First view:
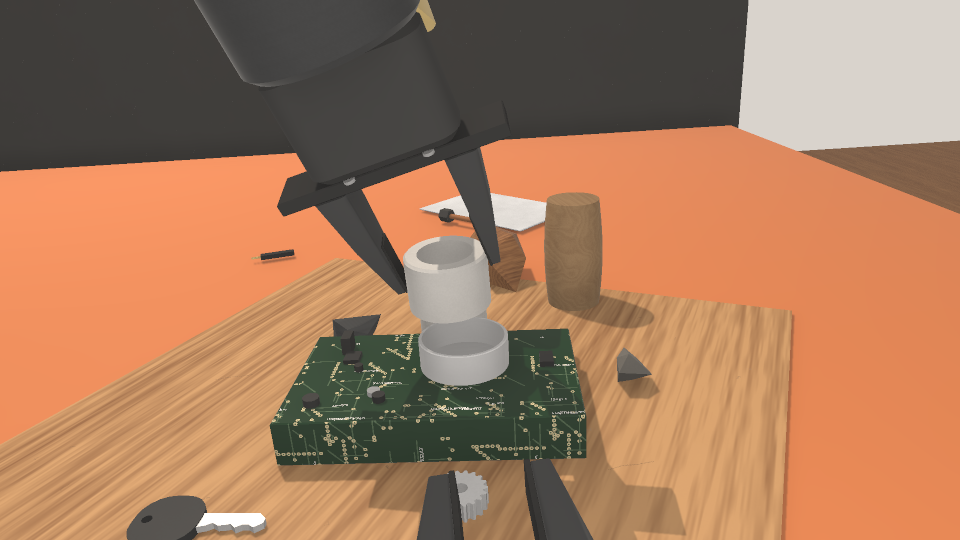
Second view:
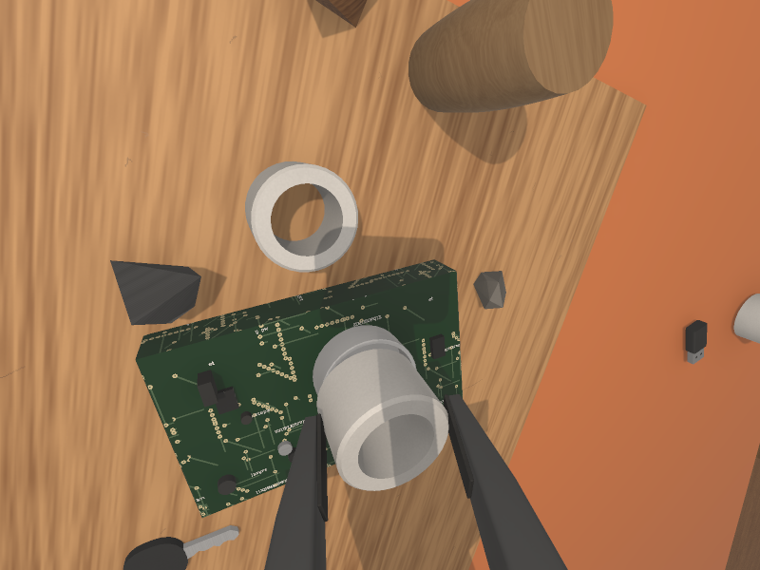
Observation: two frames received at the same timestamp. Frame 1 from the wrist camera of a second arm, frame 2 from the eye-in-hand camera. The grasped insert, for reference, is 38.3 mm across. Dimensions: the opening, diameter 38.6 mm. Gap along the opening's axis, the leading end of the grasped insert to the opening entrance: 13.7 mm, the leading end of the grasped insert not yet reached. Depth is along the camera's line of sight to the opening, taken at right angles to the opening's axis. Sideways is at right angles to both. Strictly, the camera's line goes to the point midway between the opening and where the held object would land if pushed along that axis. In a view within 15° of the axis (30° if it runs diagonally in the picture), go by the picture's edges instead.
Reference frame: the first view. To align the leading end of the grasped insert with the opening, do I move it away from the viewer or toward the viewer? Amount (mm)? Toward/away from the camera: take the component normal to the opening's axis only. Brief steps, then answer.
The first view: leading end at (450, 302), opening at (463, 335)
The second view: leading end at (368, 393), opening at (371, 386)
Let g be the gap along the axis, d the offset away from the first view's camera, and s the offset to the right in the first view
s ≈ -4.6 mm
In the first view it looks 16.0 mm out along the axis: 0.89 g + 0.45 d = 16.0
In the second view it looks 1.5 mm out along the axis: 0.63 g - 0.75 d + 0.2 s = 1.5
Solving: g = 13.8 mm, d = 8.3 mm
Final answer: toward, 8.3 mm
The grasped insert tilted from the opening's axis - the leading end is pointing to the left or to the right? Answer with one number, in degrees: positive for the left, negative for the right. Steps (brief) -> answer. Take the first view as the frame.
Leading end at (450, 302)
20 mm back along its center line: (446, 263)
If it were straight, that would be at (447, 262)
The difference has a component of 1.6 px to the left
At about 2.19 px/mm, that's 1.6 / 2.19 = 0.7 mm
Its tail end leans asin(0.7 / 20) = 2° that way, so its leading end points to the right
Final answer: -2
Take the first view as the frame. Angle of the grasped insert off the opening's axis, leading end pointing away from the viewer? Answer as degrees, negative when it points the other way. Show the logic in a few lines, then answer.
If it were straight, the grasped insert would be seen about 66° from end-on
It's seen about 61° from end-on
Its tail end leans 66 - 61 = 5° toward the viewer, so its leading end points away from the viewer
Final answer: +5
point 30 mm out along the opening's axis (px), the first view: (458, 275)
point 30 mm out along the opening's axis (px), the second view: (403, 433)
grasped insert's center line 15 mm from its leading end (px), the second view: (383, 422)
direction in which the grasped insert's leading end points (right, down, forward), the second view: [-0.36, -0.41, 0.84]
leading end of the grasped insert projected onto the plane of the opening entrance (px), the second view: (356, 374)
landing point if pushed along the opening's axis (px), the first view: (452, 328)
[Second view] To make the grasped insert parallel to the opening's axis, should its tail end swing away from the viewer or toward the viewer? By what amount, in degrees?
toward, 5 degrees
